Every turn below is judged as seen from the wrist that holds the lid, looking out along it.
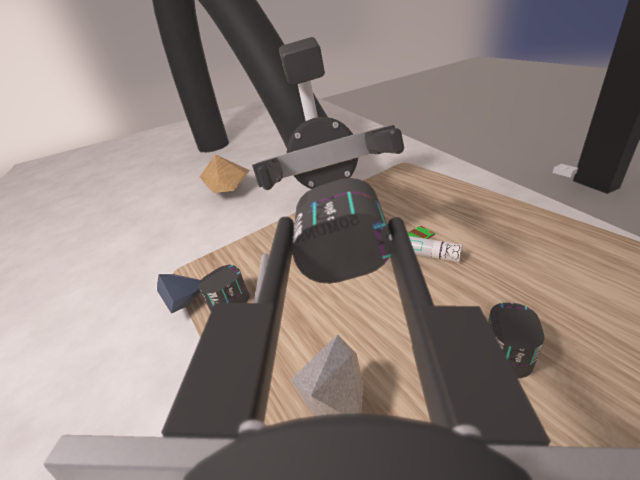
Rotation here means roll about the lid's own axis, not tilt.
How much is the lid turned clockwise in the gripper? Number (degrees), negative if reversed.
-19
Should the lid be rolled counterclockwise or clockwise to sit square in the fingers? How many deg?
clockwise, 19°
